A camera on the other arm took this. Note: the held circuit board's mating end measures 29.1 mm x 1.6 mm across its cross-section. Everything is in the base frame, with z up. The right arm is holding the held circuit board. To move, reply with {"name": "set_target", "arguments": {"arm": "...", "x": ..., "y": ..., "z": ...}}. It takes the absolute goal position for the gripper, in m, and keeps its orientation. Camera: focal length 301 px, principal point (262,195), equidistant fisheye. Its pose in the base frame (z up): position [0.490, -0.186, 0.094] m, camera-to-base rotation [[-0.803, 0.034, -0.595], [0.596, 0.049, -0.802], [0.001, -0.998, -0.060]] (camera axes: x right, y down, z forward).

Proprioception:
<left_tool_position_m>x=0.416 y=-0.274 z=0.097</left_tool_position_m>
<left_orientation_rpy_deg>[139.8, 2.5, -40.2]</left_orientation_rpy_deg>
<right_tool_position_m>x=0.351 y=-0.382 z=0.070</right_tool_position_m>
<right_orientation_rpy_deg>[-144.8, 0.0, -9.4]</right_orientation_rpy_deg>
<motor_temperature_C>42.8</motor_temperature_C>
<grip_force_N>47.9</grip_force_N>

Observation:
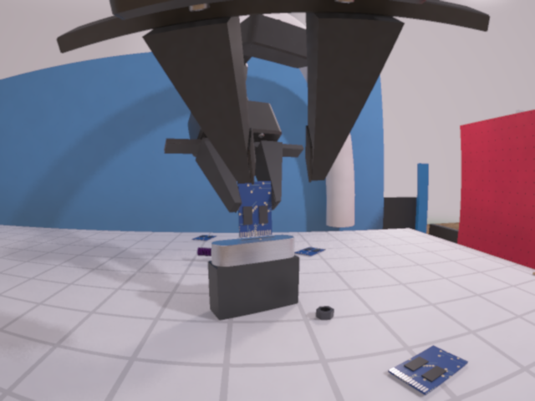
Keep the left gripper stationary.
{"name": "set_target", "arguments": {"arm": "left", "x": 0.416, "y": -0.274, "z": 0.097}}
